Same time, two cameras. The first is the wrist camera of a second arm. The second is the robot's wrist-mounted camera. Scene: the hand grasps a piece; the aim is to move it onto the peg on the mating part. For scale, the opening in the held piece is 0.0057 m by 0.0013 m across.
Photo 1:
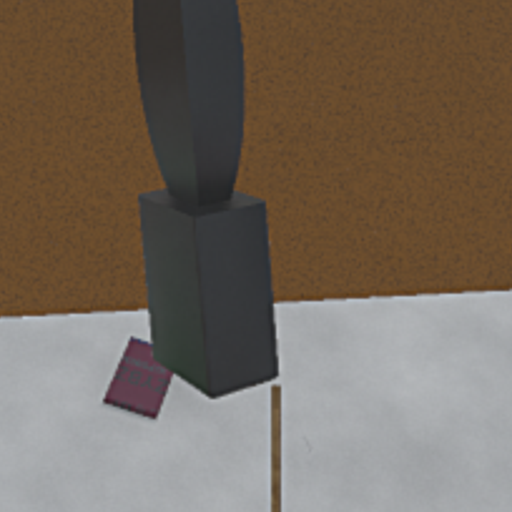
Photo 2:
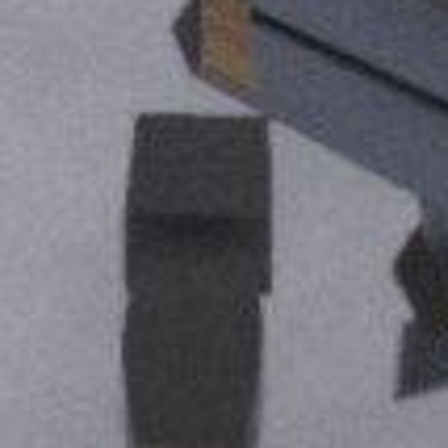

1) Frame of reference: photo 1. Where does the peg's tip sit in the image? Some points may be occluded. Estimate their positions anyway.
(276, 396)
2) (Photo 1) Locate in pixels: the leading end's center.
(214, 369)
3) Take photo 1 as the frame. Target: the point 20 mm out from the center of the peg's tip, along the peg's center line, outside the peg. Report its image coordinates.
(276, 180)
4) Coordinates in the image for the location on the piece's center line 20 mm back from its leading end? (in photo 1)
(196, 151)
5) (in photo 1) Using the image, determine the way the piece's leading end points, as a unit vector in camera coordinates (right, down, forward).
[0.08, 0.99, 0.12]
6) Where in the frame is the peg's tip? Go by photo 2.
(230, 81)
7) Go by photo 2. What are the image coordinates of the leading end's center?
(202, 149)
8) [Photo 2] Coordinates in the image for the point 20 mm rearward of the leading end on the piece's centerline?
(196, 286)
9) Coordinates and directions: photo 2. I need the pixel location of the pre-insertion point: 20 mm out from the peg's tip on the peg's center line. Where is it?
(236, 190)
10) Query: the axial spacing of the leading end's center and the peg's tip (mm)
2.8
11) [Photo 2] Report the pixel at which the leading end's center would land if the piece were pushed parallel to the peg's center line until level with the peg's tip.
(202, 135)
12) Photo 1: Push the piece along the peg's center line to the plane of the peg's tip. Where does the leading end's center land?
(214, 399)
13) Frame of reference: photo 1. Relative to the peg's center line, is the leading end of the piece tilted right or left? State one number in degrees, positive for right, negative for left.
4.3
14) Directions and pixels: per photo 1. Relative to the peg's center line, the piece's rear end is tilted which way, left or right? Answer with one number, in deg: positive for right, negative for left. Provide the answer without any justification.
-4.3
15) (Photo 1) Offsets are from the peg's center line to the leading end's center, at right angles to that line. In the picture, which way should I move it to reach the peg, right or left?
right
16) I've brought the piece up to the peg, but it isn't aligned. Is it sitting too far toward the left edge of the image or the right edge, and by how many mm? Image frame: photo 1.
The left edge, 5.6 mm
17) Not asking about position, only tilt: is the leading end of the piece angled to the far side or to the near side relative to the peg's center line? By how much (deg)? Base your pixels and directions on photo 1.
0.4° to the far side
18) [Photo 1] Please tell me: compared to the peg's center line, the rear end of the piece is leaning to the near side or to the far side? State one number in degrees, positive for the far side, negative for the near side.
-0.4
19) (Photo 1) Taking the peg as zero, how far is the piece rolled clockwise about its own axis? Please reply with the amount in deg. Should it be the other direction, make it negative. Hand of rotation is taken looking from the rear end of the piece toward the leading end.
-32.5
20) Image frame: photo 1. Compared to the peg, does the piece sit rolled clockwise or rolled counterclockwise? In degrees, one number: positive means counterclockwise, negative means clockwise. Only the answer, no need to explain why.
32.5
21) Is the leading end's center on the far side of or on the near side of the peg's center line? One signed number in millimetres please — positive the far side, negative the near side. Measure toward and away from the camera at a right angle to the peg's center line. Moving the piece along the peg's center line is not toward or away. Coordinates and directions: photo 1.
-0.5
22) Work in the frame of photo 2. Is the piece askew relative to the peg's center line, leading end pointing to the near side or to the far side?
Near side
